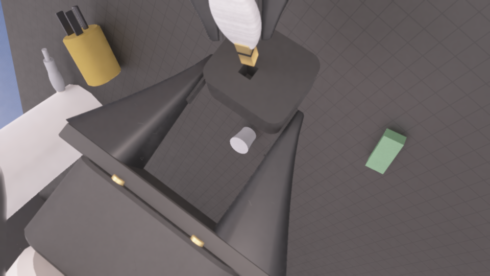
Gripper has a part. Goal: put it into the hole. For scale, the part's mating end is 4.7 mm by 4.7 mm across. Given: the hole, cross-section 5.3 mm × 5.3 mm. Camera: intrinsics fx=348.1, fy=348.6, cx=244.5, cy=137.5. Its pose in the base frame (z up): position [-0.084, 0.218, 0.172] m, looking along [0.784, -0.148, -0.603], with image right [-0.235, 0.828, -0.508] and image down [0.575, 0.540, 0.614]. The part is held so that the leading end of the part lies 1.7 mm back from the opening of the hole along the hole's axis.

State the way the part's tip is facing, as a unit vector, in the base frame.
[0.84, 0.10, -0.53]
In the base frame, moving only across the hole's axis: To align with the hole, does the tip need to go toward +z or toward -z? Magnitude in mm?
2.8 mm +z
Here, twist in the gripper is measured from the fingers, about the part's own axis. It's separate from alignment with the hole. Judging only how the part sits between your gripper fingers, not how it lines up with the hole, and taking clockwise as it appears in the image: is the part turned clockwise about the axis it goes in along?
Yes
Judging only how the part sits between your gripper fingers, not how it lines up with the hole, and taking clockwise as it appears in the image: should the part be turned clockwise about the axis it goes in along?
No
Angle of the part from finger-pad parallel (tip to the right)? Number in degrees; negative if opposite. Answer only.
9
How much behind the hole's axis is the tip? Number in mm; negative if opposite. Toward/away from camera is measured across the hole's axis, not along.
3.4
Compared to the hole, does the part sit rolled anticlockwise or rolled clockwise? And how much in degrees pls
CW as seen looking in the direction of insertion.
16 deg anticlockwise
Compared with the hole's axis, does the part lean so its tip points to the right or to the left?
Right
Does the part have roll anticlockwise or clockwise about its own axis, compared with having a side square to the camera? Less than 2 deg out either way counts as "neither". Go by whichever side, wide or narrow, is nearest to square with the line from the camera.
Clockwise
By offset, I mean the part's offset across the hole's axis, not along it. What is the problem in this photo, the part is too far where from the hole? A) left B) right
B
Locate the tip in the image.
(250, 59)
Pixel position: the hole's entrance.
(248, 70)
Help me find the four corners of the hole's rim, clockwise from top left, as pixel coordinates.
(246, 60), (258, 68), (250, 80), (237, 72)
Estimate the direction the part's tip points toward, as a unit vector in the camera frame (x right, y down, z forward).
[0.15, 0.21, 0.97]
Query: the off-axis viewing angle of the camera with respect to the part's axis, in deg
26
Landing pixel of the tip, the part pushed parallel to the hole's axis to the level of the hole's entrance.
(250, 61)
